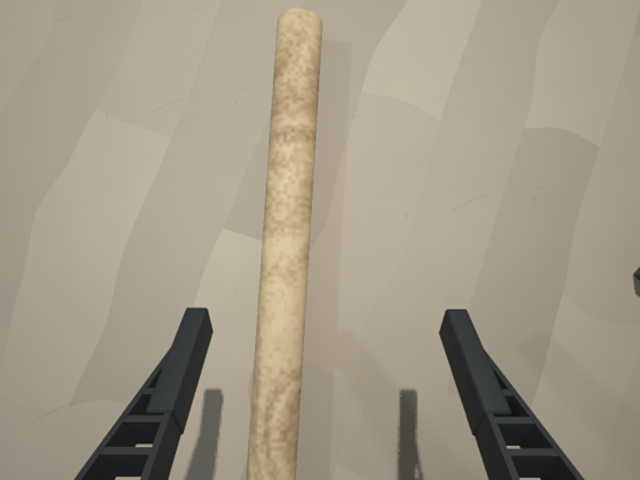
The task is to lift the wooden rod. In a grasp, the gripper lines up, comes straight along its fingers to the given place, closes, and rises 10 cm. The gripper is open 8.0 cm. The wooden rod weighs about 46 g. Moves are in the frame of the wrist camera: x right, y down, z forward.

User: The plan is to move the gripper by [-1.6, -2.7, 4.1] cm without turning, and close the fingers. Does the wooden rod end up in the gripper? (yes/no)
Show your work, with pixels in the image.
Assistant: Open fingertips: [202, 241] and [377, 242]
Their height above the table: 1.1 cm
Way in: clear.
The fingers overlap it by 1.8 cm from their tips.
Width at the pads: 2.1 cm
Once gripped, the pads press on it head-on.
Weight: about 46 g
Center of mass: [286, 241]
The pads can hold that.
Answer: yes
